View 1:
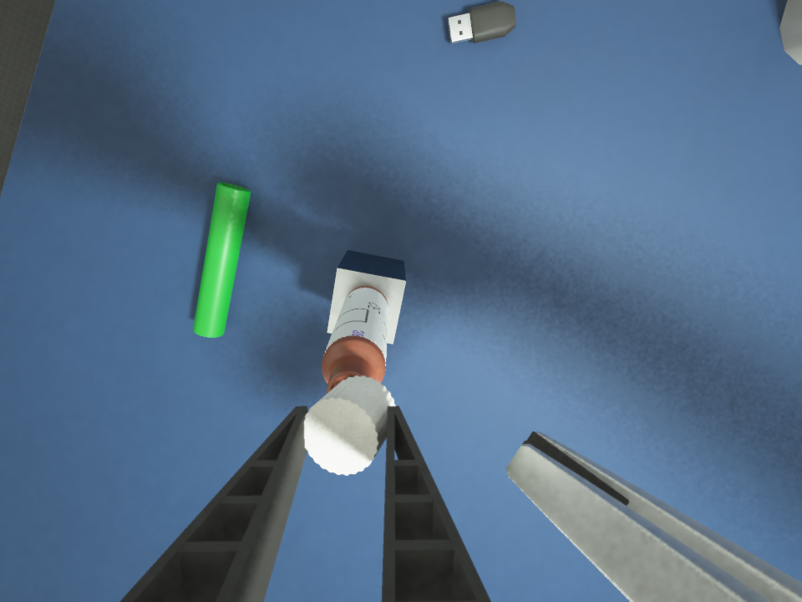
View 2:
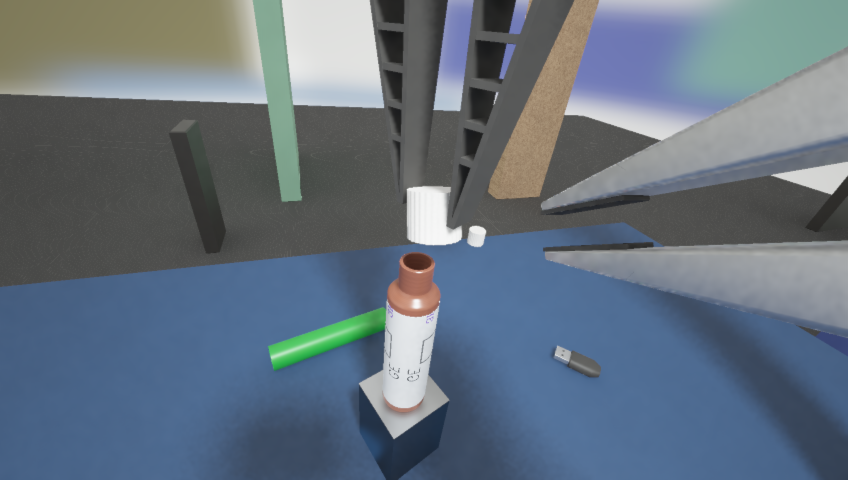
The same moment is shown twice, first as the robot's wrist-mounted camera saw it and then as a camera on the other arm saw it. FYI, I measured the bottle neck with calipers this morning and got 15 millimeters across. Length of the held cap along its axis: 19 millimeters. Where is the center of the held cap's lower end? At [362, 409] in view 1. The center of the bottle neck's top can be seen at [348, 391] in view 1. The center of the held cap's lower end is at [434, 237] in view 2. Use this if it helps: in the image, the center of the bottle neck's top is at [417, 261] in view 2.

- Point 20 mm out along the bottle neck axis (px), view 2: [421, 220]
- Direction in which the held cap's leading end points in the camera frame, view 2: [-0.01, 0.96, 0.27]
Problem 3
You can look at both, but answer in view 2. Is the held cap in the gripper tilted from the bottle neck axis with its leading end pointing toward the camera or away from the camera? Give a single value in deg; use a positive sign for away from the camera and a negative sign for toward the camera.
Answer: -16
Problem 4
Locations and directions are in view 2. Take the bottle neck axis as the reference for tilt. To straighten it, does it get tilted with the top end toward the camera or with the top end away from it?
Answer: Top toward
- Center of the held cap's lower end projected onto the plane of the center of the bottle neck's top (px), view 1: [365, 386]
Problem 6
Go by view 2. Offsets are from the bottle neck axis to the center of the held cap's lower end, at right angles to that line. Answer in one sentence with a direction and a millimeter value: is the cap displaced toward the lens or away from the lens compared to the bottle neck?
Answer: It is displaced 2.0 mm toward the lens.
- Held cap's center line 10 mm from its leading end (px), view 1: [351, 422]
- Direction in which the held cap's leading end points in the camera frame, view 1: [0.24, -0.14, 0.96]
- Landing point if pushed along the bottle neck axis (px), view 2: [430, 265]
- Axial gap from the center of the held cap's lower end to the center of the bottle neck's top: 1.41 cm
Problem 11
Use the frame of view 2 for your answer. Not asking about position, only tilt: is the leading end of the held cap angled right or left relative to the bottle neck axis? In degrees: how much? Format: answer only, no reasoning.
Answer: Right, 6°
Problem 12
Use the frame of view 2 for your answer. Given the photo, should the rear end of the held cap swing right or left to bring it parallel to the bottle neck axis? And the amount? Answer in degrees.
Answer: Right, 6°
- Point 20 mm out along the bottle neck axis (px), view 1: [341, 425]
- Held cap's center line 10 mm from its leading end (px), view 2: [434, 212]
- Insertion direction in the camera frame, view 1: [-0.02, -0.30, 0.95]
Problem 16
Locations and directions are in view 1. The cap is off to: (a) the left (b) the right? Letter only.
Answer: b
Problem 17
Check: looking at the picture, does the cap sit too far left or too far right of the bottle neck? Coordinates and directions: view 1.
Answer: Too far right
